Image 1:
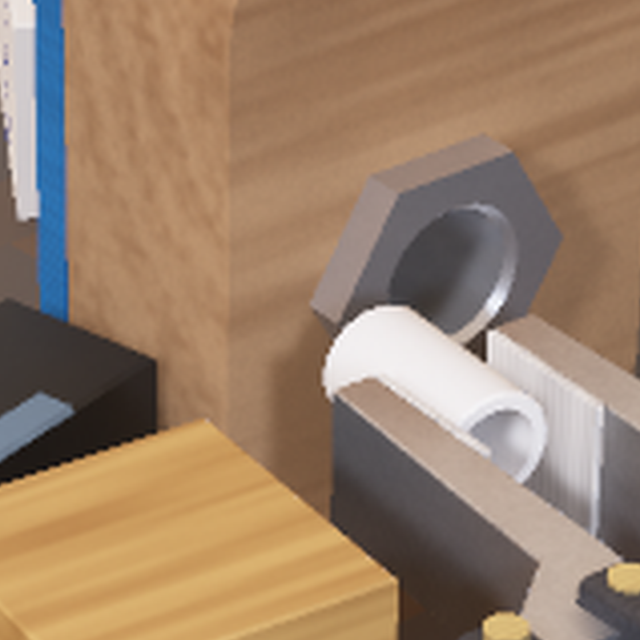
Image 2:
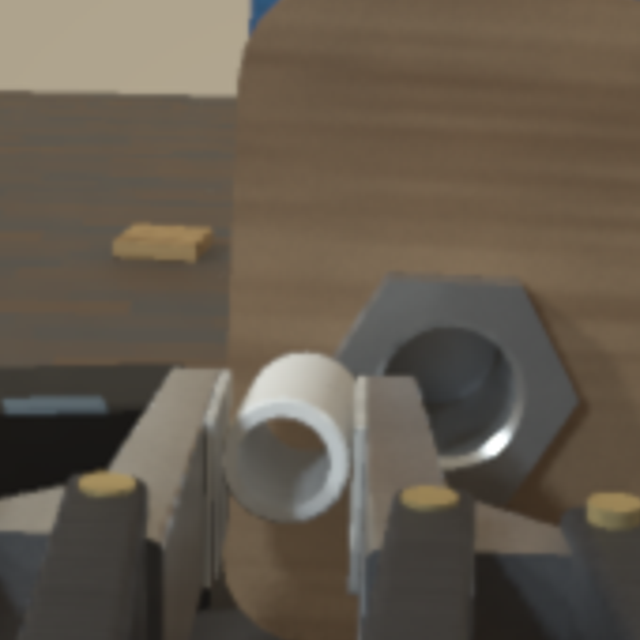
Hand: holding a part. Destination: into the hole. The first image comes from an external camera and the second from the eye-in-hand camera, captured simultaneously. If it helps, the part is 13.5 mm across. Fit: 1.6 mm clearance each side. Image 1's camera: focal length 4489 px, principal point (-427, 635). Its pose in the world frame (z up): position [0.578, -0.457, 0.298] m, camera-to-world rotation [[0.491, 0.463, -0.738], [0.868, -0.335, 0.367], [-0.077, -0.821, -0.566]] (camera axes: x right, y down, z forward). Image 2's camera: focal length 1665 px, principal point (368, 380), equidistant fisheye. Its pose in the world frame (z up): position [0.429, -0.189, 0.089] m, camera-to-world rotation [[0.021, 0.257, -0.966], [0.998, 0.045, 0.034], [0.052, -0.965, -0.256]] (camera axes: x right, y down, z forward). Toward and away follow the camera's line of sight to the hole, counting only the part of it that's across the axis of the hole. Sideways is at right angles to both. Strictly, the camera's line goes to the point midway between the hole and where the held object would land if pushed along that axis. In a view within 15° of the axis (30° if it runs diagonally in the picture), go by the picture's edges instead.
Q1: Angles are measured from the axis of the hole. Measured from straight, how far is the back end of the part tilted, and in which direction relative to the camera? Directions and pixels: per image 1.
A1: 5°, toward the camera
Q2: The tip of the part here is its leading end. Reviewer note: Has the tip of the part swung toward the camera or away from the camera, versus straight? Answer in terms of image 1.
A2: The tip has swung 5° away from the camera.
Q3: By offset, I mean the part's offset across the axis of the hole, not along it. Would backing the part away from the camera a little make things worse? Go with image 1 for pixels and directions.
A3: No
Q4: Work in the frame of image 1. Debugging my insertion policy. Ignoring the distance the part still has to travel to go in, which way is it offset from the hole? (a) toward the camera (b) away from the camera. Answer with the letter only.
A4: a
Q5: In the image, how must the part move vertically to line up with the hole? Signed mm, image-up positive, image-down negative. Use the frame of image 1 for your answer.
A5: +11.9 mm
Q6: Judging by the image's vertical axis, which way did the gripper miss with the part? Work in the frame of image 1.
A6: Down
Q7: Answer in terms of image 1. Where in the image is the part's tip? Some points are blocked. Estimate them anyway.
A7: (376, 361)
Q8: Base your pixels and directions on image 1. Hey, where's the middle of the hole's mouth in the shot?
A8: (451, 280)
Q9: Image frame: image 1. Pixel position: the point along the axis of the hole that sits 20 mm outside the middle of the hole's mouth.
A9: (568, 354)
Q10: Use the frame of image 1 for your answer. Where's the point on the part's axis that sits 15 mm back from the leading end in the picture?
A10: (453, 419)
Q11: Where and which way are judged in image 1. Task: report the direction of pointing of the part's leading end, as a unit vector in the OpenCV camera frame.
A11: [-0.41, -0.46, 0.79]
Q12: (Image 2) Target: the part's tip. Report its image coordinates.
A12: (306, 409)
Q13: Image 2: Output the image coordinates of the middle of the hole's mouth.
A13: (448, 395)
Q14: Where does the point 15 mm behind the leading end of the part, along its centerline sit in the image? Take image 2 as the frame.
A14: (291, 443)
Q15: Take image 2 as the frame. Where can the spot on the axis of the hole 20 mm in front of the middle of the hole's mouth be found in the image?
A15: (461, 443)
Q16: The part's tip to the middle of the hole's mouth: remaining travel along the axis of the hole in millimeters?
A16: 8.5 mm
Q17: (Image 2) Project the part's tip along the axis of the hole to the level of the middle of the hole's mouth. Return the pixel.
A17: (307, 390)
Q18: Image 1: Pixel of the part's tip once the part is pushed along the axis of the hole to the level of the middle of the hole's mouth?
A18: (329, 329)
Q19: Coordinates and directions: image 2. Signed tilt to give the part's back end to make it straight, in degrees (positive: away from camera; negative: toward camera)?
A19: +3°
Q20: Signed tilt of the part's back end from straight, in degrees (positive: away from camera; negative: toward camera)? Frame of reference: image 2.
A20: -3°
